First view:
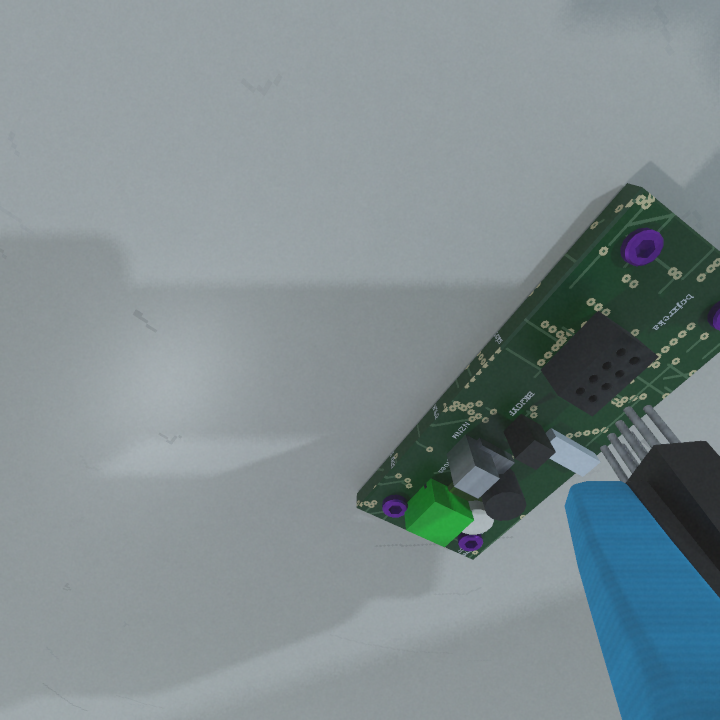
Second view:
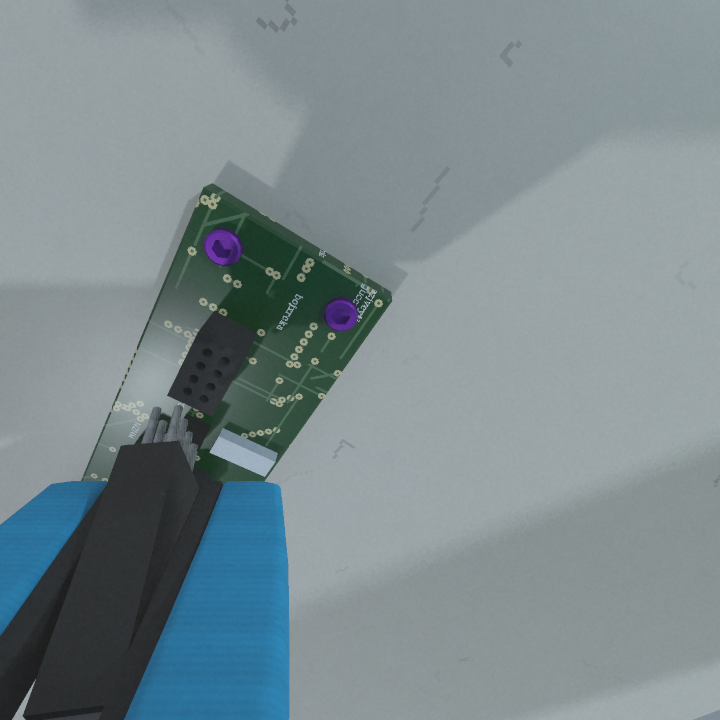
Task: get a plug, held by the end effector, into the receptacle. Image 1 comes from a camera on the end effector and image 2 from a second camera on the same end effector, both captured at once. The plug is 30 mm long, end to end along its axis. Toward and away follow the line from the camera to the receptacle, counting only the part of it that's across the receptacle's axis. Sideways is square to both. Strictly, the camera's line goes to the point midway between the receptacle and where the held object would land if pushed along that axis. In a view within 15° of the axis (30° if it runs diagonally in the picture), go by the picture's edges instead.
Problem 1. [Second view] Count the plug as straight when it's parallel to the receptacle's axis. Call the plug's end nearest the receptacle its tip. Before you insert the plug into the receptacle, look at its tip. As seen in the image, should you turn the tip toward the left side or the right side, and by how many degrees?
The right side, 13 degrees

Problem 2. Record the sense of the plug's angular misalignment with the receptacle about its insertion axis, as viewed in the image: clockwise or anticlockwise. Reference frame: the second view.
anticlockwise

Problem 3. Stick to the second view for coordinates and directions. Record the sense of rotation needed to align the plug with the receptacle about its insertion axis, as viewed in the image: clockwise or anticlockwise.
clockwise

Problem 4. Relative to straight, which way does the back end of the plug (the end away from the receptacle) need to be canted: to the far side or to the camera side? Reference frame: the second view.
Camera side

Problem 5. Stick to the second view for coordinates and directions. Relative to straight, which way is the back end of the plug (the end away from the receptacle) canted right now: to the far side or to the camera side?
Far side

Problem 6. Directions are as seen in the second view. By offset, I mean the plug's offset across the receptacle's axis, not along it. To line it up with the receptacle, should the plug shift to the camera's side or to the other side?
the camera's side

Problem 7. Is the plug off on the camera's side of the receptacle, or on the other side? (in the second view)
the other side
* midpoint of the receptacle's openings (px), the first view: (607, 376)
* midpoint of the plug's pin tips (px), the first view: (624, 428)
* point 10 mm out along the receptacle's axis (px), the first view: (646, 419)
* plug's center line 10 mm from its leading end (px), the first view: (675, 498)
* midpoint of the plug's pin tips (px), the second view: (176, 428)
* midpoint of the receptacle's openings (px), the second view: (205, 376)
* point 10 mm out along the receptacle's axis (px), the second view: (179, 419)
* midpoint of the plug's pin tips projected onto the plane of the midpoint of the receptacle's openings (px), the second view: (199, 390)
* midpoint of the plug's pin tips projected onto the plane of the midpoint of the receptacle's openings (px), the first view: (593, 390)
